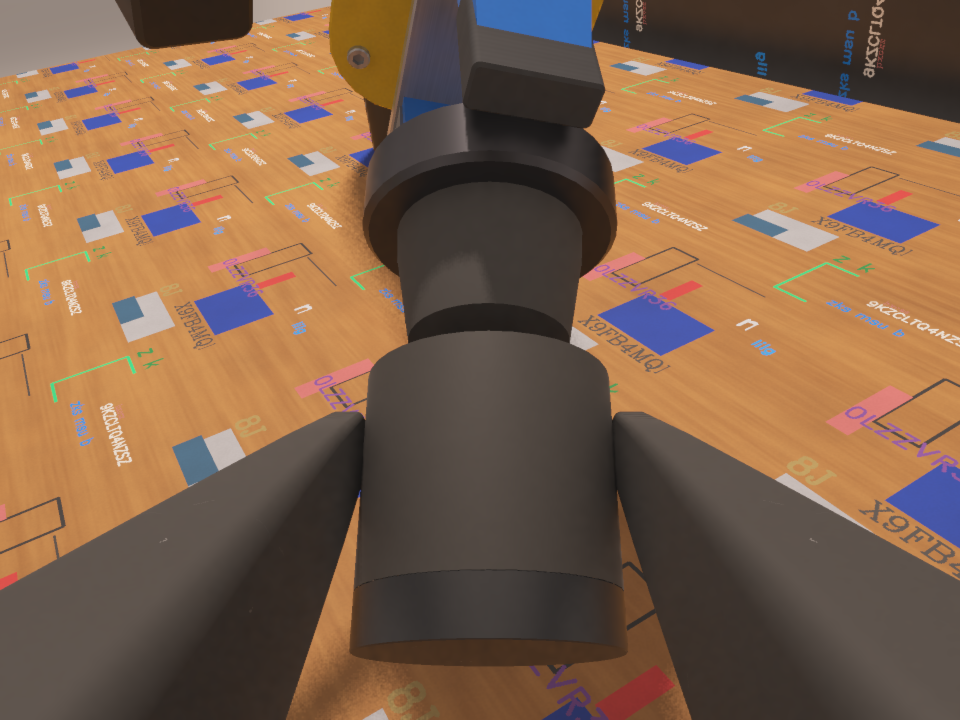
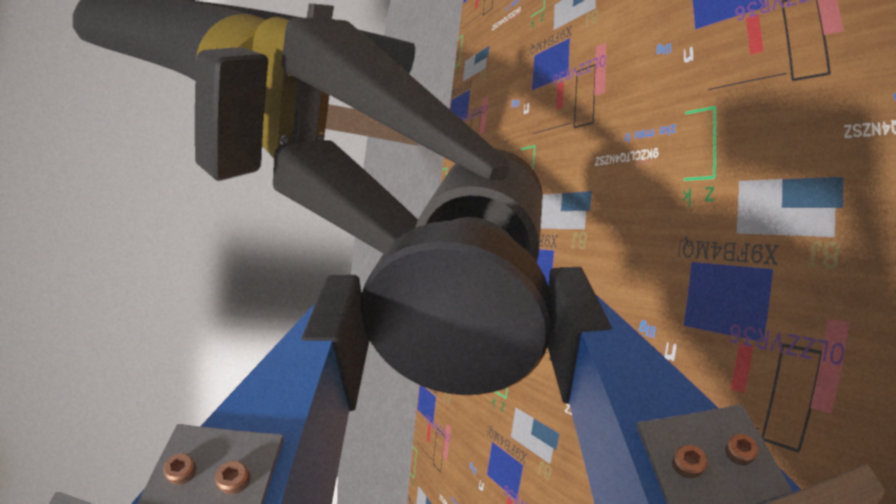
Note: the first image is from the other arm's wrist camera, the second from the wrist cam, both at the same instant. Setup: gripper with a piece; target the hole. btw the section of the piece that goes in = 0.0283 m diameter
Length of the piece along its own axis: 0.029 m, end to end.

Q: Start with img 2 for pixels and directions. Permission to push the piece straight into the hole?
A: Yes. It's lined up and straight, so push it straight in.

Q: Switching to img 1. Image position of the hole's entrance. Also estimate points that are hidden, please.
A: [488, 385]

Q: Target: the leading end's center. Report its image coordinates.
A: [488, 343]

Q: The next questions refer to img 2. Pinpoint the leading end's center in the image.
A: [473, 259]

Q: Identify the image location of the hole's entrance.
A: [475, 246]

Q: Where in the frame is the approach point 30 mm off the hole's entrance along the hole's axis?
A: [452, 312]

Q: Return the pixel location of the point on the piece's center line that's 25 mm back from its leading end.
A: [454, 319]

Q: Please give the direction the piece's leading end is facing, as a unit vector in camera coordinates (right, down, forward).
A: [0.19, -0.48, 0.86]

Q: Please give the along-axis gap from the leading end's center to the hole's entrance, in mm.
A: 6.9 mm

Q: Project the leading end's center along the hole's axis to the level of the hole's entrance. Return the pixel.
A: [477, 246]

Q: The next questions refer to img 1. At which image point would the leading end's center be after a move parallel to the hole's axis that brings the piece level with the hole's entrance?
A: [488, 386]

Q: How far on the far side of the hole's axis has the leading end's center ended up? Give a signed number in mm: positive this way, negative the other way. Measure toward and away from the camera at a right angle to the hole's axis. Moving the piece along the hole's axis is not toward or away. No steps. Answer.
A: 0.5

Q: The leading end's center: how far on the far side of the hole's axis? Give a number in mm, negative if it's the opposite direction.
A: 0.5

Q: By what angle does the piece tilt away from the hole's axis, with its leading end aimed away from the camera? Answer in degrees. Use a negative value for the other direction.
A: -1
